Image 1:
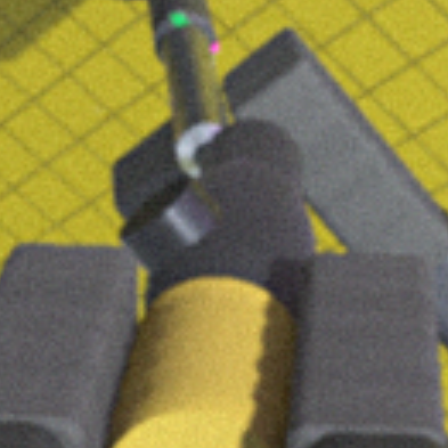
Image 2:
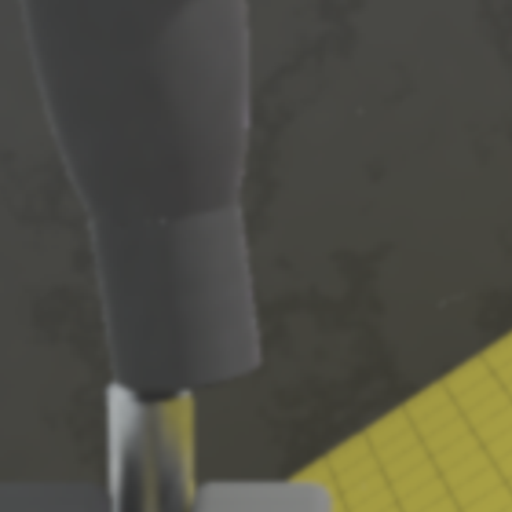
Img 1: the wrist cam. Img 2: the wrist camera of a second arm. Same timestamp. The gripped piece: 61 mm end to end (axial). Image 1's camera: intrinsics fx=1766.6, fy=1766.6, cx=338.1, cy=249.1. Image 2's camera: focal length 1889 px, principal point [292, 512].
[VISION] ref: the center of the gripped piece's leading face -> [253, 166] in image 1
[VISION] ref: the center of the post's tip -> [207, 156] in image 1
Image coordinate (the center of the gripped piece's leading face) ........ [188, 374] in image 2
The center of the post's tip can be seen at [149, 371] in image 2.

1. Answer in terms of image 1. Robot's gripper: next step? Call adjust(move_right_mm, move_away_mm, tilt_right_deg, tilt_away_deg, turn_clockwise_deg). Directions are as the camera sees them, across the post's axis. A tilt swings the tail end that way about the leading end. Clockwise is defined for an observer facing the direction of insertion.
adjust(-4.1, -1.7, 9, 2, 0)

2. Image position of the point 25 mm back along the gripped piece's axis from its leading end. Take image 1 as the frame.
[234, 269]

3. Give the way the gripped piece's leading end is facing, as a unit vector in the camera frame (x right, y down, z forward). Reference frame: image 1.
[0.02, -0.40, 0.92]

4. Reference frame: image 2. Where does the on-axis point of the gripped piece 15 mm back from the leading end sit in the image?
[156, 152]

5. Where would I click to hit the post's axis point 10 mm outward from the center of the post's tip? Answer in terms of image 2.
[144, 230]

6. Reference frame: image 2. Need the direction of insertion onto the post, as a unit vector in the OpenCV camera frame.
[0.00, 0.92, 0.39]

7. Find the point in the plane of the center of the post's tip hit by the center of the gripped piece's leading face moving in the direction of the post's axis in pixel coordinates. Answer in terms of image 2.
[188, 387]

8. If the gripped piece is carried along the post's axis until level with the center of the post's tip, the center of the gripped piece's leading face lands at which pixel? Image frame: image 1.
[252, 162]
